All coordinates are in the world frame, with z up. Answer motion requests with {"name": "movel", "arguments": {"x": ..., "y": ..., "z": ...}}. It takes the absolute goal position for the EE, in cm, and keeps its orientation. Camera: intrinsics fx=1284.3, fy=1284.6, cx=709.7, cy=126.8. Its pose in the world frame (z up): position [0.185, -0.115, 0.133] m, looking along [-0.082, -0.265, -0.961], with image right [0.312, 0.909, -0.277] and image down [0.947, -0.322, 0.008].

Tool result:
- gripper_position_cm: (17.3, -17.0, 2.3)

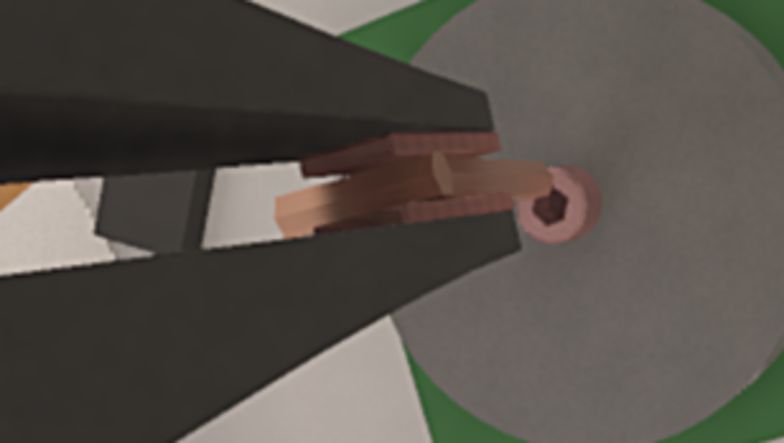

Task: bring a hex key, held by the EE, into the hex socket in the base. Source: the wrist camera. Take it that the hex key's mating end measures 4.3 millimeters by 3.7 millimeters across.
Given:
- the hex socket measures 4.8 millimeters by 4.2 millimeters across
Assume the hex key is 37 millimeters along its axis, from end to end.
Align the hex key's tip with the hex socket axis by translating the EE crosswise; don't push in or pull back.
{"name": "movel", "arguments": {"x": 17.6, "y": -17.2, "z": 2.3}}
